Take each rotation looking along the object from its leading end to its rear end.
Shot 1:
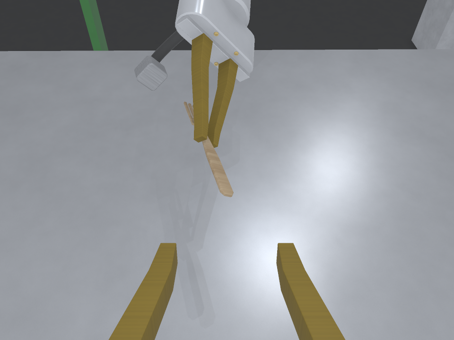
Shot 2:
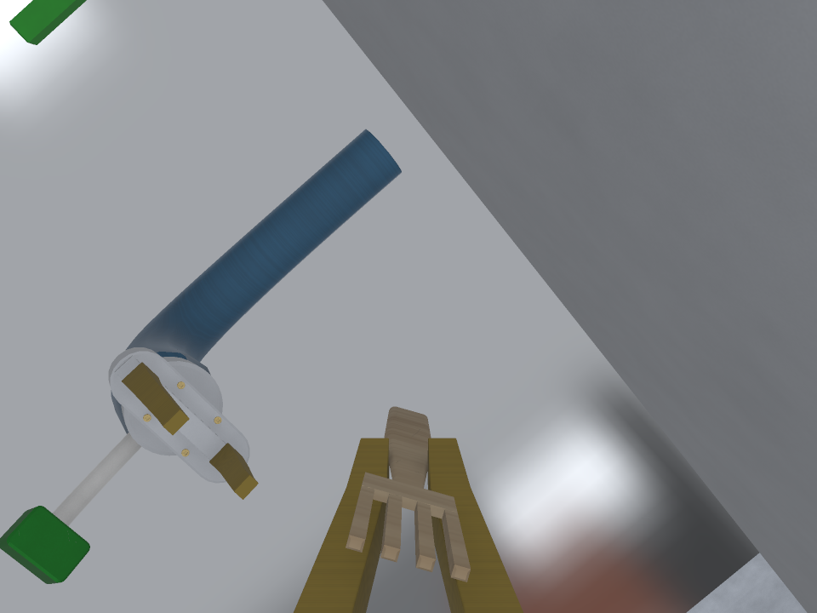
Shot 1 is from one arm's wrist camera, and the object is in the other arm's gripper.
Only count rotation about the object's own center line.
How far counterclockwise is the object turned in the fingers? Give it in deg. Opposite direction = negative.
+16

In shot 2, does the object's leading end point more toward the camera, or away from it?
away
